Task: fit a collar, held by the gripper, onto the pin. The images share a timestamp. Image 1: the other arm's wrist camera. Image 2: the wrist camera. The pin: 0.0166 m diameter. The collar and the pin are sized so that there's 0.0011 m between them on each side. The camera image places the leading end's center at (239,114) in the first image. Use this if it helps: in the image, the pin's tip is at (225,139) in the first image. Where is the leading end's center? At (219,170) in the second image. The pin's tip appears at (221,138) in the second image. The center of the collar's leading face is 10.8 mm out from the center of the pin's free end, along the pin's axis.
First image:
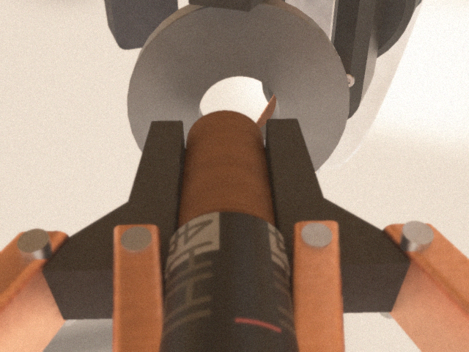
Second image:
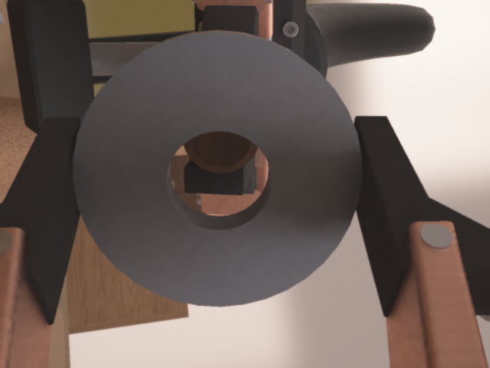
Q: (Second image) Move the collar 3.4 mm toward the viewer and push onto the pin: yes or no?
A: Yes. It's already straight, so go ahead.

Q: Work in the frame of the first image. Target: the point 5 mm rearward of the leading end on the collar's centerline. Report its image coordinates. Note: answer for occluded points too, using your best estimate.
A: (238,104)

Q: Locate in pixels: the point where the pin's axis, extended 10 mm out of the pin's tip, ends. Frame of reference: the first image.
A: (224,116)

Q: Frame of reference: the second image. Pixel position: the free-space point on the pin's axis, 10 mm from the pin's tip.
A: (220,152)

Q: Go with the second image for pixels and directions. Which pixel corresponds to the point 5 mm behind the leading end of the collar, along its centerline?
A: (219,179)

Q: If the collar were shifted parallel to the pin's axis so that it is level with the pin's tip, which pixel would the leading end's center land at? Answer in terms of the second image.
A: (220,154)

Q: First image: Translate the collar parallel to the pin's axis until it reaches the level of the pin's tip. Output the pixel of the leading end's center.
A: (240,138)

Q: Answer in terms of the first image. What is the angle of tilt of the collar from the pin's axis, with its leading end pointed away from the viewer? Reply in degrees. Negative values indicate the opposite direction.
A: -1

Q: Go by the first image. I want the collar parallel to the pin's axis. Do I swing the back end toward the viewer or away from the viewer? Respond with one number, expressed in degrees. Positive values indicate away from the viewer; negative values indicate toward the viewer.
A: -1
